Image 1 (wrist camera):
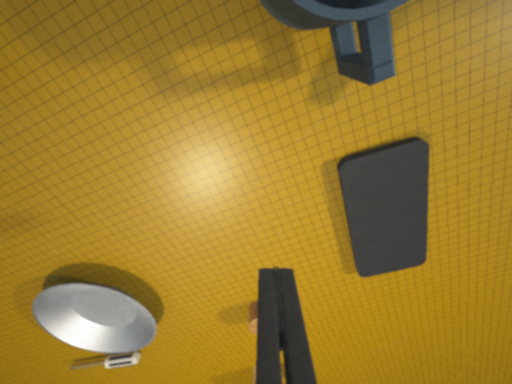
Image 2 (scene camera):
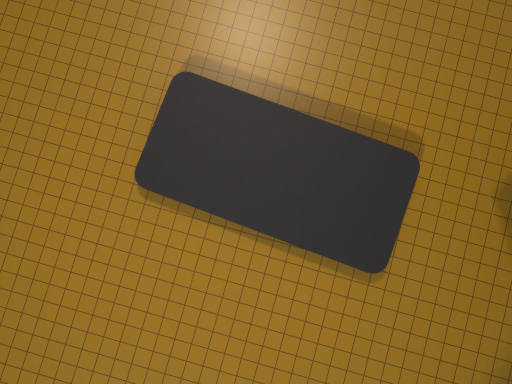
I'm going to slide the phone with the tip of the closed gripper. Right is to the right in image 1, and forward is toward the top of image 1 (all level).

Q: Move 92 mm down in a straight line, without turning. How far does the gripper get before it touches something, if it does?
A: All the way
